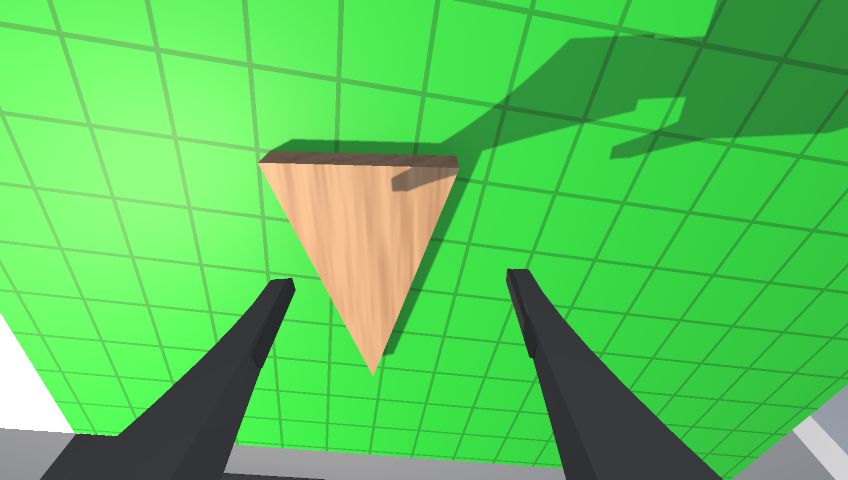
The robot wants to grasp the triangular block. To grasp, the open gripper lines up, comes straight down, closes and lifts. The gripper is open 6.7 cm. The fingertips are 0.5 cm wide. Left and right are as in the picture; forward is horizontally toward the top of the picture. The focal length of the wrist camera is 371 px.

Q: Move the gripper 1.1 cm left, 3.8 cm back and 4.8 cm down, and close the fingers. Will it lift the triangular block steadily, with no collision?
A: Yes

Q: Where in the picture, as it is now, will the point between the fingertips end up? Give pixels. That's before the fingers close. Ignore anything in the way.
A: (385, 278)

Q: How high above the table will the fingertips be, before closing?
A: 0.8 cm

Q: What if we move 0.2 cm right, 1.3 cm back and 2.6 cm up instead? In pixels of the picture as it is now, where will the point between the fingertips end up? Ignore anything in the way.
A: (402, 373)

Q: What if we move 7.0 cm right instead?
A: (620, 277)

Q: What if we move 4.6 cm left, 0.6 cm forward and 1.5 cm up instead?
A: (226, 298)

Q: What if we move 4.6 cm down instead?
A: (404, 210)
